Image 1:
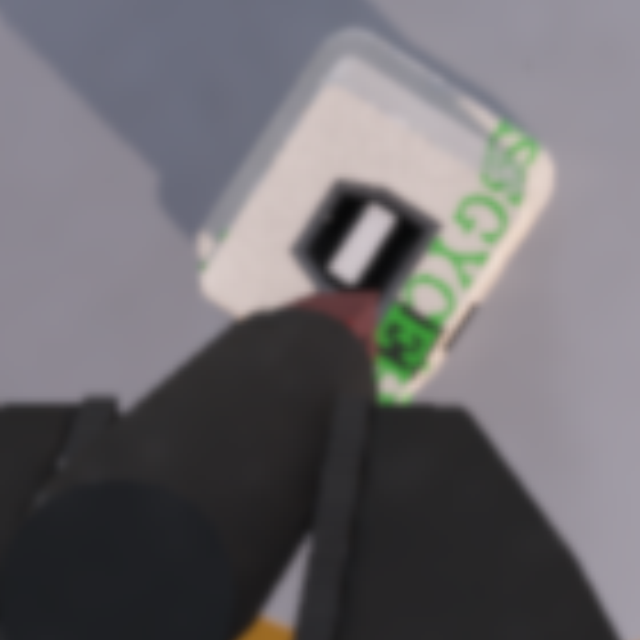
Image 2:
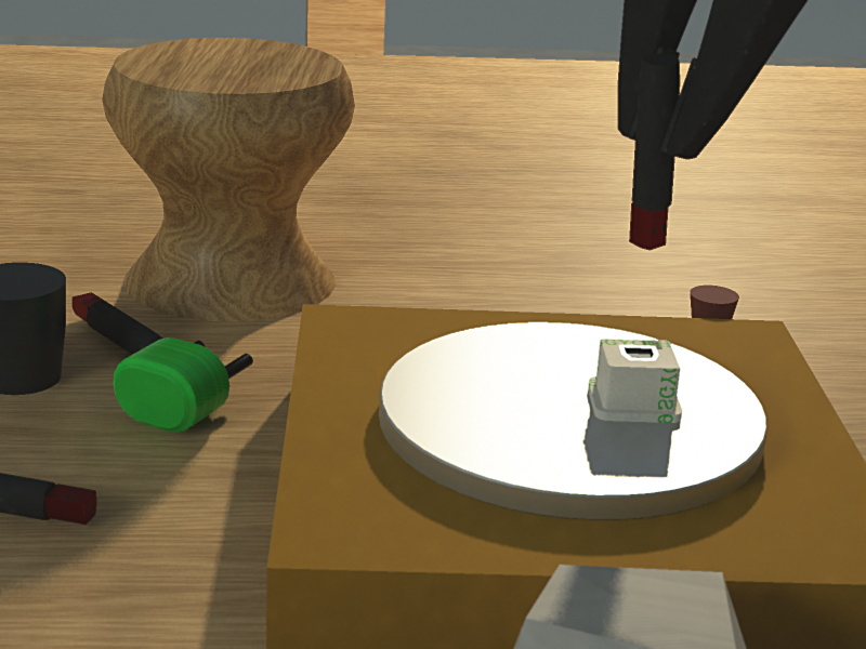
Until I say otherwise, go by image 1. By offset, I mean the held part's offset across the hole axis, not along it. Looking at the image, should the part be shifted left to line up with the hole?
Yes

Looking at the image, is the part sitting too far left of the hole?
No

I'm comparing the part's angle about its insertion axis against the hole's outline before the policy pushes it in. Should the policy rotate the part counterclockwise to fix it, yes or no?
No.

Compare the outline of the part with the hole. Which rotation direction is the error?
Counterclockwise

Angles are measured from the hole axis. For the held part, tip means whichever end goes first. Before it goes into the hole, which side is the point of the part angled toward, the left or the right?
It's angled toward the right.

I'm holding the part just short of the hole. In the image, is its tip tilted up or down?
Down

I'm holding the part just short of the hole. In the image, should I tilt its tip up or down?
Up
